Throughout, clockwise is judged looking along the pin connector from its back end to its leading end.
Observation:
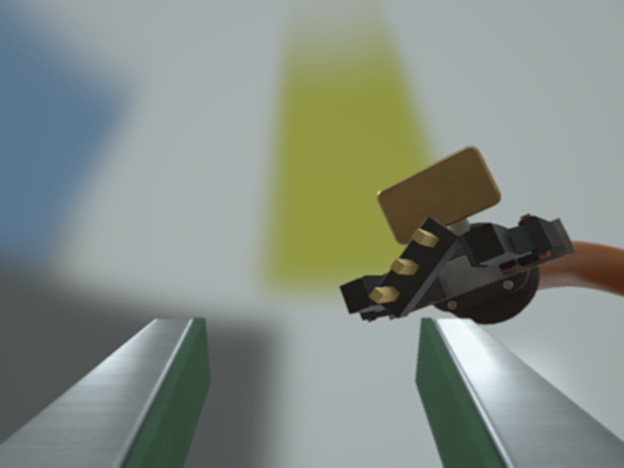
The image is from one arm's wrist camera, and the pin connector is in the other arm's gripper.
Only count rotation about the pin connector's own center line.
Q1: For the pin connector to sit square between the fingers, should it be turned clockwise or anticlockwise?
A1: anticlockwise
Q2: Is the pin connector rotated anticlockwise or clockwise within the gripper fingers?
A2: clockwise
